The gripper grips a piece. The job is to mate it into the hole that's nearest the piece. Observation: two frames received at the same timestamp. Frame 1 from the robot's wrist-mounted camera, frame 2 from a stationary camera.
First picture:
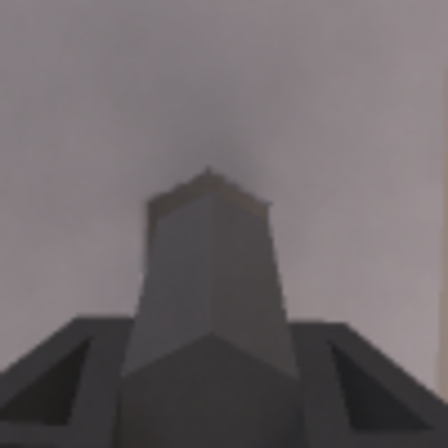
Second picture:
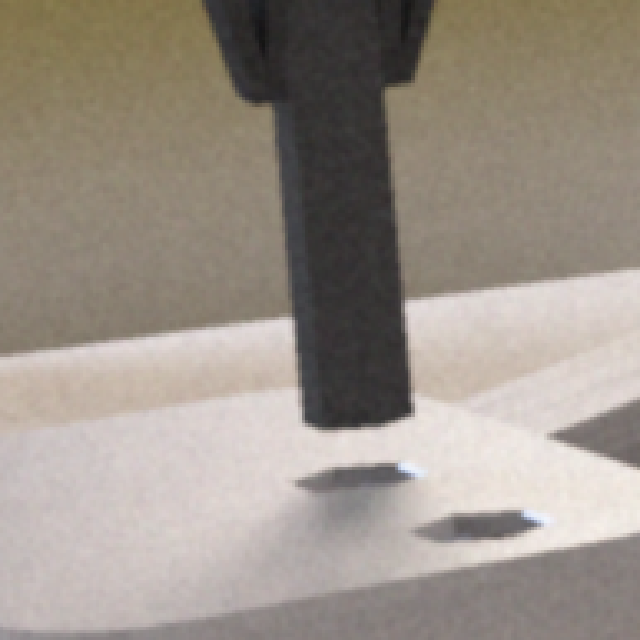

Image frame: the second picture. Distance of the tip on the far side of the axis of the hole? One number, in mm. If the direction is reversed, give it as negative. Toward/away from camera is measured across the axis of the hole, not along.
0

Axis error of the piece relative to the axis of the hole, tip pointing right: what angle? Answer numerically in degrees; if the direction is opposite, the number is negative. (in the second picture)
0

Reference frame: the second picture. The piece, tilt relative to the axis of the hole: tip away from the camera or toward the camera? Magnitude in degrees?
0°
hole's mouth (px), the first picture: (206, 239)
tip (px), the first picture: (212, 252)
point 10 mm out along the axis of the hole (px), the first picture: (206, 259)
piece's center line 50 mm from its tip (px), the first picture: (210, 395)
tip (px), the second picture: (358, 419)
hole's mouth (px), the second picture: (359, 477)
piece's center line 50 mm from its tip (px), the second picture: (320, 18)
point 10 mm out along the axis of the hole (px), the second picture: (351, 397)
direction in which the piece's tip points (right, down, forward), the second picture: [0.09, 0.99, 0.06]
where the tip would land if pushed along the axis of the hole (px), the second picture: (363, 476)
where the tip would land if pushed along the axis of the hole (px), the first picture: (213, 239)
